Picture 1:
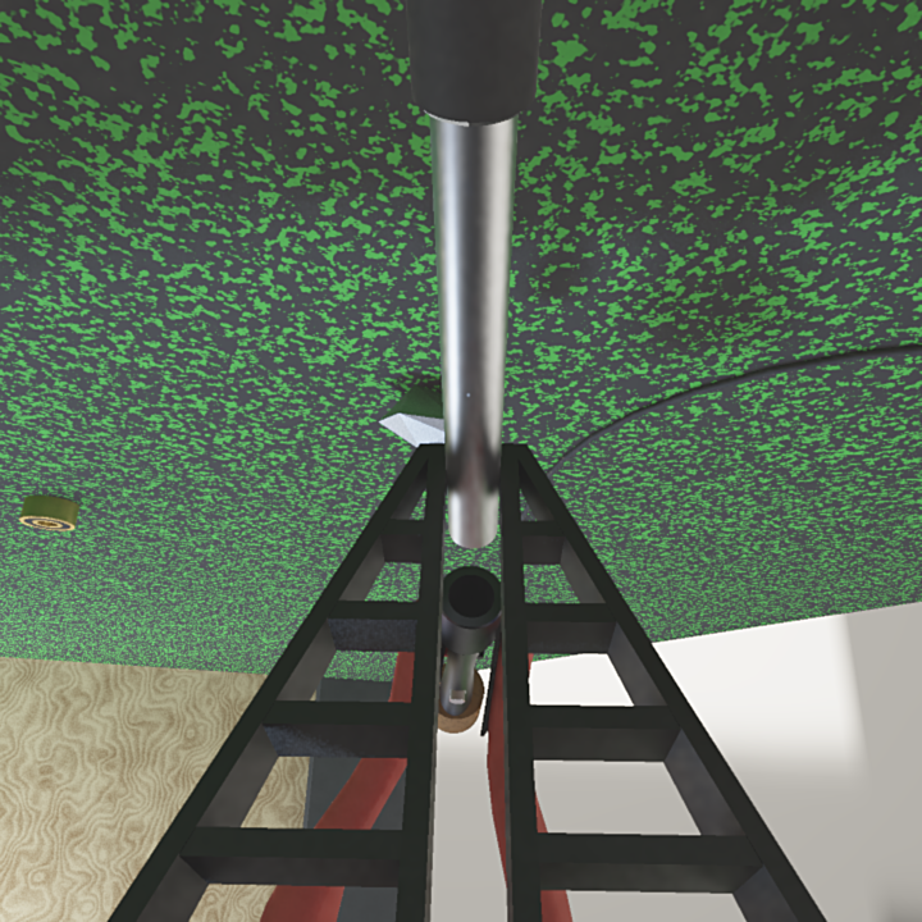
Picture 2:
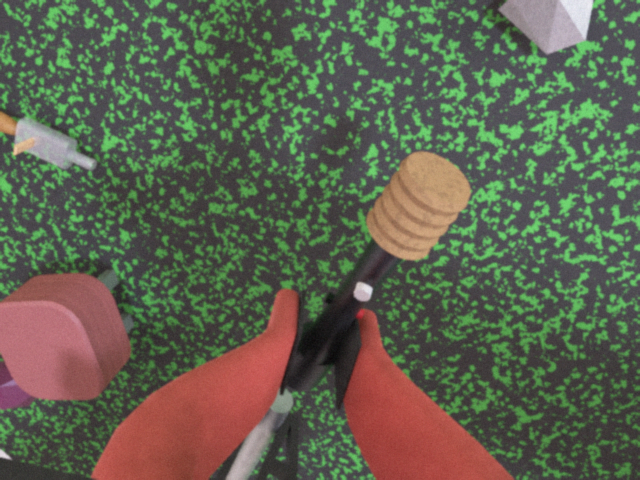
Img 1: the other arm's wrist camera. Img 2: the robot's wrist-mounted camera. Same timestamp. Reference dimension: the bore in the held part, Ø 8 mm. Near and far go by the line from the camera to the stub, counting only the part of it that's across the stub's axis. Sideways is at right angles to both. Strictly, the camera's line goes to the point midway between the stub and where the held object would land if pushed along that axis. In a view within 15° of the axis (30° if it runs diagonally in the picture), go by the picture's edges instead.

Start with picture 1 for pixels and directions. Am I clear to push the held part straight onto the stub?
Not yet. Swing the held part's tail end 4° right and 3° closer to the camera, pivoting on its leading end. Shift the held part 0.0014 m farther from the camera. Then guide it straight on.

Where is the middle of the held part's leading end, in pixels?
(471, 595)

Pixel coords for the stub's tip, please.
(472, 527)

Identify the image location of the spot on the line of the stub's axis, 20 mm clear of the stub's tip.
(472, 589)

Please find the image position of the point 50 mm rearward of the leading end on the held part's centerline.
(456, 685)

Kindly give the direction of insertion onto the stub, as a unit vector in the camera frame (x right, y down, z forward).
[-0.01, -0.61, -0.79]

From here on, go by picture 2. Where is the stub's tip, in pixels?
(280, 400)

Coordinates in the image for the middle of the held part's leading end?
(298, 370)

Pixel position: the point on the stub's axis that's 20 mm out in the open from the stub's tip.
(300, 364)

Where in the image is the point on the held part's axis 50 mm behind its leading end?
(391, 242)

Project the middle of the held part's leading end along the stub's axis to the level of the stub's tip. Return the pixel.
(278, 404)

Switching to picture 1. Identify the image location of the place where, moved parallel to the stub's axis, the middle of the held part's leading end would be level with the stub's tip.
(471, 535)

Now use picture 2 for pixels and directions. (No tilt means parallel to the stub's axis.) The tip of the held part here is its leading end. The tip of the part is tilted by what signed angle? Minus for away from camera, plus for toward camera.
+4°

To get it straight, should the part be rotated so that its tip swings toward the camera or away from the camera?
Away from the camera
